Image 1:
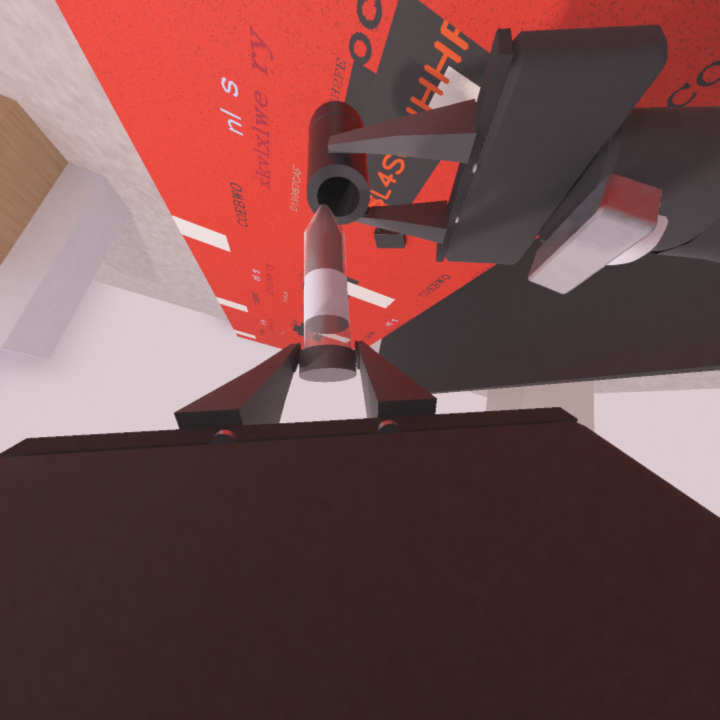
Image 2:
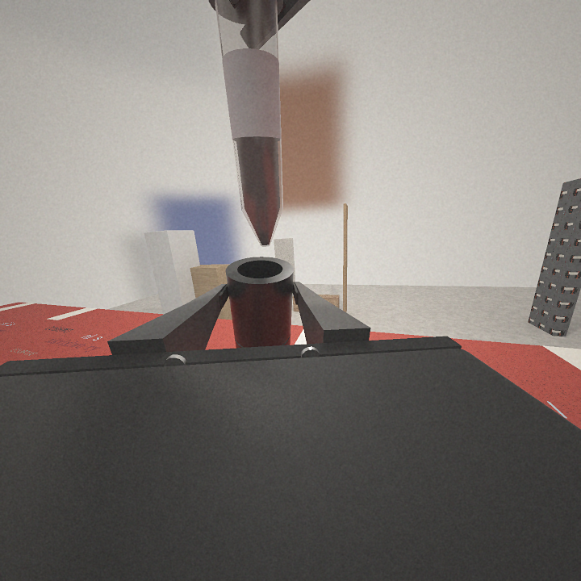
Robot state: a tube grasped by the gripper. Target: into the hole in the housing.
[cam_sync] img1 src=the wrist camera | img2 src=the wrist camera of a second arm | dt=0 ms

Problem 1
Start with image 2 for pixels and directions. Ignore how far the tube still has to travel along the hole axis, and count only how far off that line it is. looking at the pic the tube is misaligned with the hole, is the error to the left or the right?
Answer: to the right

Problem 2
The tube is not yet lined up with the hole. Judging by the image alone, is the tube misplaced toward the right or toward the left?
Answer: Toward the right

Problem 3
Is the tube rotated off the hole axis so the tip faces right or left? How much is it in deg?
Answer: Right, 3°

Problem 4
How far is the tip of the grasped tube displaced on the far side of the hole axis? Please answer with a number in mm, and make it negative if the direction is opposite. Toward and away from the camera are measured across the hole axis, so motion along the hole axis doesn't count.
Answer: 8.5

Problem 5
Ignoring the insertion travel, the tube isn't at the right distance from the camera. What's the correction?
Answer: Bring it closer to the camera.

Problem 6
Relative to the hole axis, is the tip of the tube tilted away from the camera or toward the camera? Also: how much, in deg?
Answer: 0°
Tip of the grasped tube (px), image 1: (324, 208)
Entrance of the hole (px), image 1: (338, 198)
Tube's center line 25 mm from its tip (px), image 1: (325, 241)
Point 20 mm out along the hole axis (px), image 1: (339, 221)
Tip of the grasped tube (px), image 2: (265, 245)
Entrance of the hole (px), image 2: (260, 268)
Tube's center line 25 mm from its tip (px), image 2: (262, 201)
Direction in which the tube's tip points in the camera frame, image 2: [0.01, 0.86, 0.51]
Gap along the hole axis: 11.8 mm
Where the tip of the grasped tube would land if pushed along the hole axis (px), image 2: (265, 263)
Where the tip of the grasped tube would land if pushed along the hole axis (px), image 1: (324, 194)
